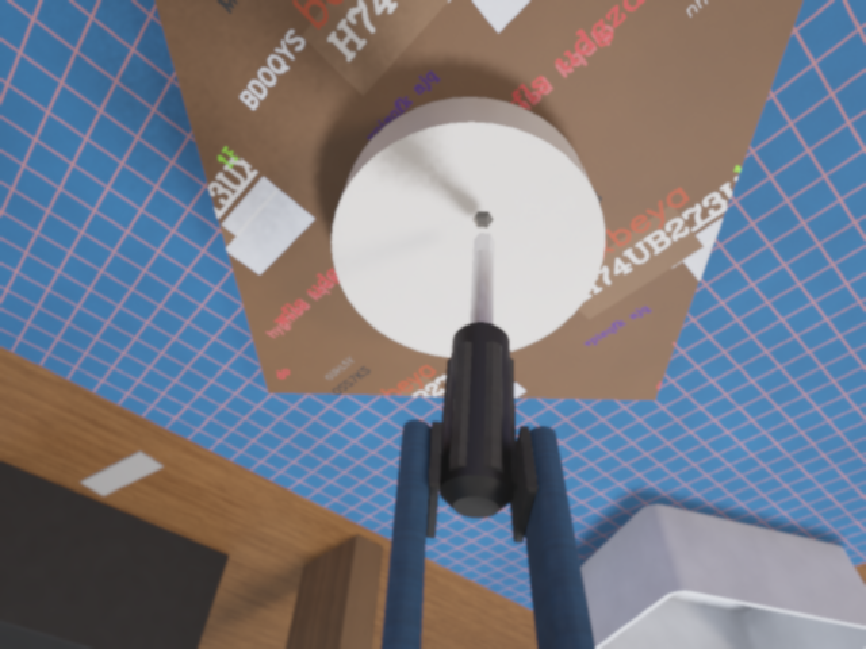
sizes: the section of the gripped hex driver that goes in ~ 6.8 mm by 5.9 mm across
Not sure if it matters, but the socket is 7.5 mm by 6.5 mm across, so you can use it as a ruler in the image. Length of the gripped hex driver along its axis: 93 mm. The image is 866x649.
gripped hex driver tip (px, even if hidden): (484, 239)
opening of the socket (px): (483, 219)
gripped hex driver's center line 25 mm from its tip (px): (482, 289)
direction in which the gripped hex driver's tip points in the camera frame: [0.09, -0.70, 0.71]
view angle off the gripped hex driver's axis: 35°
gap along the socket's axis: 12 mm
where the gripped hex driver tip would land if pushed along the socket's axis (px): (482, 222)
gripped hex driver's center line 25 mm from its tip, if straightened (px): (487, 283)
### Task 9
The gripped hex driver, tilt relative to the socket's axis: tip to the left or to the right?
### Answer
right
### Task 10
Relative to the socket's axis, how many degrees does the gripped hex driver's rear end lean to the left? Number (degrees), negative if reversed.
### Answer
4
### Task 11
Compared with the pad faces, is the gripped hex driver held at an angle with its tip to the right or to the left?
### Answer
right
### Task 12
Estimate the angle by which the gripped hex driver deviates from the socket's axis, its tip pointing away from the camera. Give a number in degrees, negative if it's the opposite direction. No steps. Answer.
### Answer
-5
